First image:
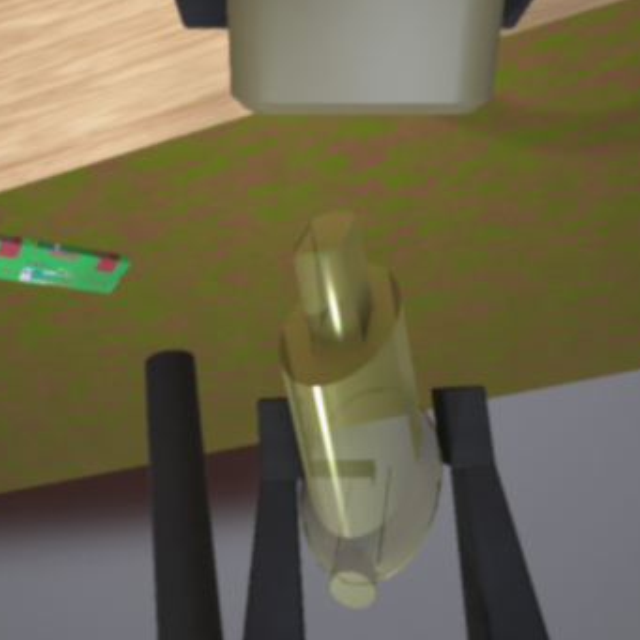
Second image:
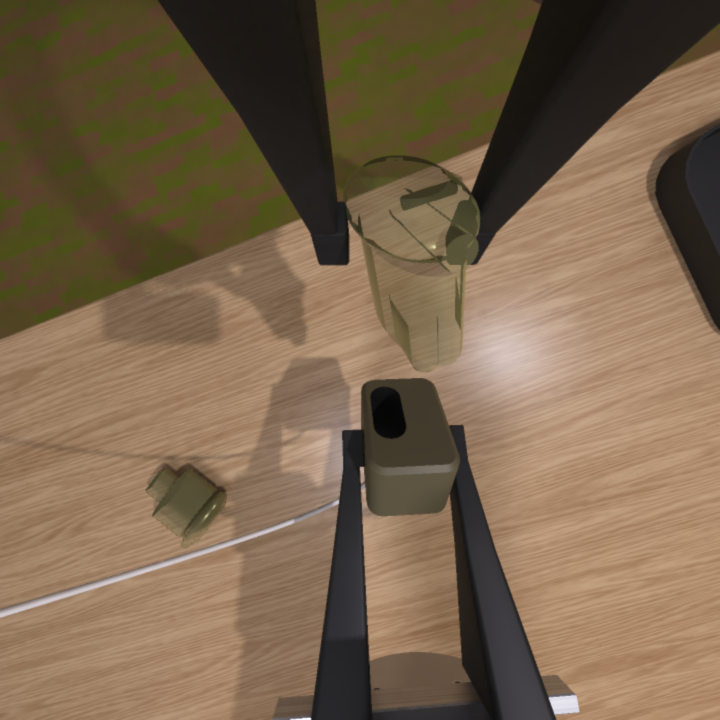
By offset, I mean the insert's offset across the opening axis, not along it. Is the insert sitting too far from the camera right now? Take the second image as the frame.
Yes
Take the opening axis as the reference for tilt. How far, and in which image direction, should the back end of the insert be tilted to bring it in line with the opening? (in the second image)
9° to the right
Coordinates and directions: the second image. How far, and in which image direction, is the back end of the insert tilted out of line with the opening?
9° to the left
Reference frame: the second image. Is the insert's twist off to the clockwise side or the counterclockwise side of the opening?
counterclockwise
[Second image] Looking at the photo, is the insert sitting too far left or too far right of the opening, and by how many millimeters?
Too far right, 9.0 mm
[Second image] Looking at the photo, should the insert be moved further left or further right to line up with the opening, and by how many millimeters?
Further left, 9.0 mm
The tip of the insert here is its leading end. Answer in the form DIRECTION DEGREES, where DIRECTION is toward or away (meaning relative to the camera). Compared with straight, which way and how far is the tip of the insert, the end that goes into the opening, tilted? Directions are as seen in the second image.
away 9
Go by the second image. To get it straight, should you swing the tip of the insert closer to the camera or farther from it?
closer
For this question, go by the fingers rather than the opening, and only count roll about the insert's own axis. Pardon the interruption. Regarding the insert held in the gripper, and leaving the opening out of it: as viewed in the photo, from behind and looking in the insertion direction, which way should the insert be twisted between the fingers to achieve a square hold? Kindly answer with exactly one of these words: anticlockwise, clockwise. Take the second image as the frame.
clockwise
